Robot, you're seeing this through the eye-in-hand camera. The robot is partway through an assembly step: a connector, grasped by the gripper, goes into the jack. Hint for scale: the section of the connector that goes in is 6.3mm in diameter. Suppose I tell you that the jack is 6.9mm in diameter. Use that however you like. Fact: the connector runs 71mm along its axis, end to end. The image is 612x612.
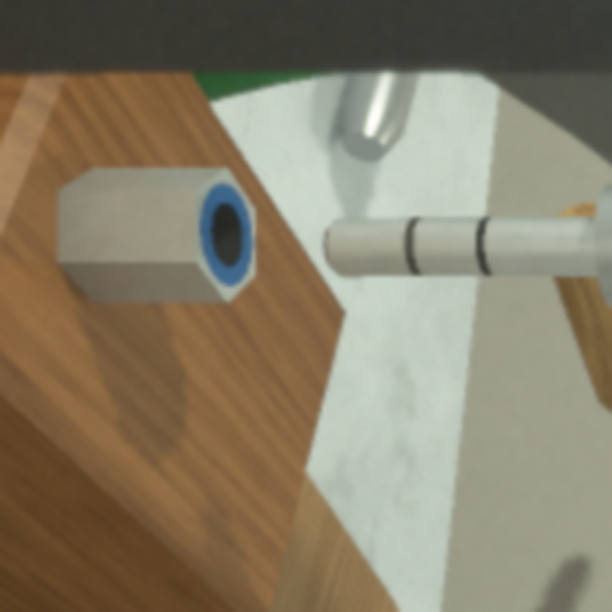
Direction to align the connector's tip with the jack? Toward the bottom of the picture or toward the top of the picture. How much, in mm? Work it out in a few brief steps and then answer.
Tip at (331, 247), jack at (227, 234)
Gap along the axis ≈ 9.4 mm
Pushed straight in, it lands at (244, 248)
Its miss has a component of 13.4 px toward the bottom of the picture
Scale that way ≈ 9.49 px/mm
Offset = 13.4 / 9.49 = 1.4 mm
=> 1.4 mm up
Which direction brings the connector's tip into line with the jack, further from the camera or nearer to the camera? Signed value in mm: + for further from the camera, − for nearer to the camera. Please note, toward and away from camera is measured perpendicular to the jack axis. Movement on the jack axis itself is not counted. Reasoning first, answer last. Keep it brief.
Tip at (331, 247), jack at (227, 234)
Gap along the axis ≈ 9.4 mm
Pushed straight in, it lands at (244, 248)
Its miss has a component of 16.1 px further from the camera
Scale that way ≈ 4.69 px/mm
Offset = 16.1 / 4.69 = 3.4 mm
=> -3.4
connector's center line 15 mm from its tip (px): (471, 247)
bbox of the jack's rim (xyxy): [210, 202, 243, 267]
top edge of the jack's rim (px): (224, 202)
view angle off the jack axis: 63°
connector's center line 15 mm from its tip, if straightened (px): (471, 247)
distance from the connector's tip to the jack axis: 3.7 mm
